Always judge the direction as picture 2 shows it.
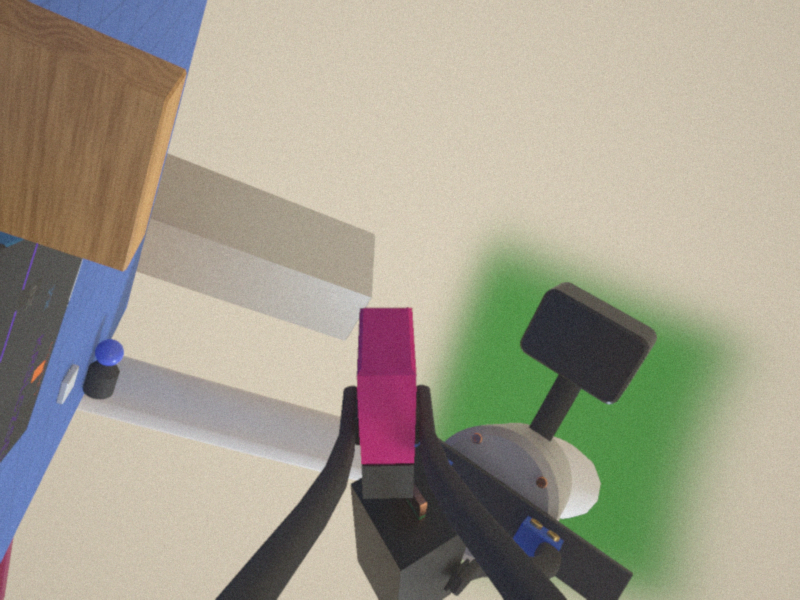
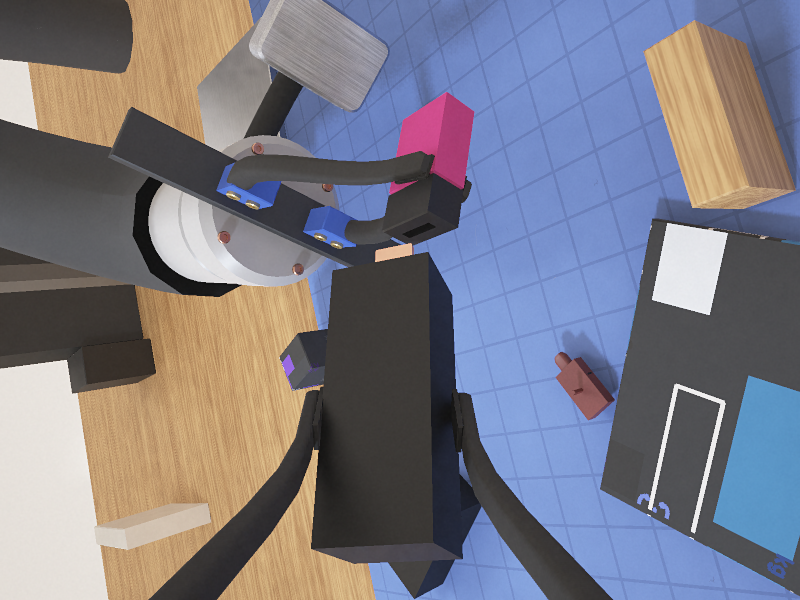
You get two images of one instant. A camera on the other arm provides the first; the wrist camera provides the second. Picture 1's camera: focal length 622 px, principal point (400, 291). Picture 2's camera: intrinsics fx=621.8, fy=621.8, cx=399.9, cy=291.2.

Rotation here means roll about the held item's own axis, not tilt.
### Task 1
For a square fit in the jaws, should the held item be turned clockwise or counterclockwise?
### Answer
clockwise
